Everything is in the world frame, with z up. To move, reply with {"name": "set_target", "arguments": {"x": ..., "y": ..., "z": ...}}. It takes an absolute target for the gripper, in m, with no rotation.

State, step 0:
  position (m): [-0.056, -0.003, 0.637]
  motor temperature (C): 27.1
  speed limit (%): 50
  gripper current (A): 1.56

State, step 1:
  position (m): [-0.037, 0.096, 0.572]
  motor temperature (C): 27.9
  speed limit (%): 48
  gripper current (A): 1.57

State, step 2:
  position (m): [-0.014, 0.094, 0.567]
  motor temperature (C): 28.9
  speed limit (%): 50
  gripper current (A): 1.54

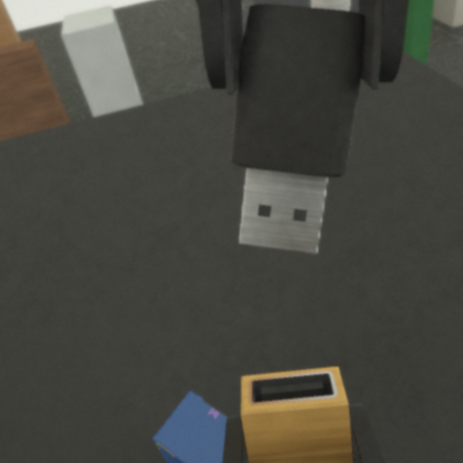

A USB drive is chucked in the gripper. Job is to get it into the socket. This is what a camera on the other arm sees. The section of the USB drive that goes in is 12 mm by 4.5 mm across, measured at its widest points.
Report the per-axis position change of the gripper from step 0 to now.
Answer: [0.042, 0.097, -0.070]
